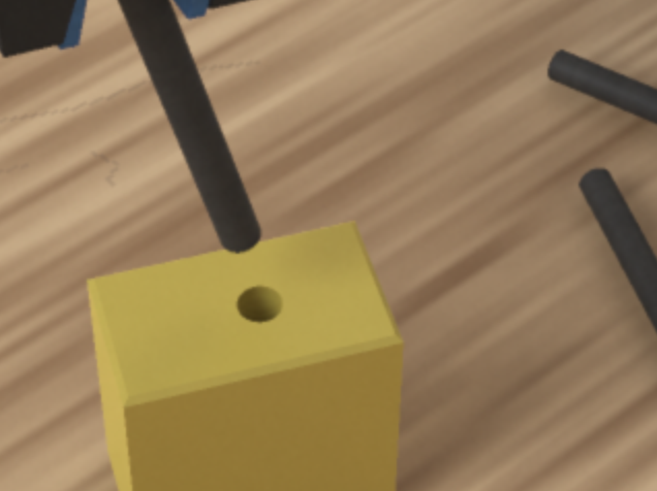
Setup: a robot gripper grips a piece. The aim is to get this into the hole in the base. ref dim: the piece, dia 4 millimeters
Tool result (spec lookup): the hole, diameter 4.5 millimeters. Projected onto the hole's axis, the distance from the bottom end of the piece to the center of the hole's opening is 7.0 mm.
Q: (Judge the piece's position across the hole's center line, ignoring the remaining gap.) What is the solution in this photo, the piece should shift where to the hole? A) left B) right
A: B
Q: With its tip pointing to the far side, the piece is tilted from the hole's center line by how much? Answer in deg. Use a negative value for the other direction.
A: 3
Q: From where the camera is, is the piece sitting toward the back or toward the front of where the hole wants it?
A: back
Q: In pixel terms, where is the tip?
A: (241, 238)
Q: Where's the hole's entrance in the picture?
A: (259, 304)
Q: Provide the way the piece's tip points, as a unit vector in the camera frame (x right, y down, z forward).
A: [0.21, 0.60, 0.77]
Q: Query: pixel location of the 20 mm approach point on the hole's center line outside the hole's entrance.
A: (256, 164)
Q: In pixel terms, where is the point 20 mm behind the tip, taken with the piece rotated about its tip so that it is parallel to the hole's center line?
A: (236, 90)
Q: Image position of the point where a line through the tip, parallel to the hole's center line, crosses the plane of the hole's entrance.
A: (243, 284)
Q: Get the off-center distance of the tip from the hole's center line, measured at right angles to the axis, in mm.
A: 2.9
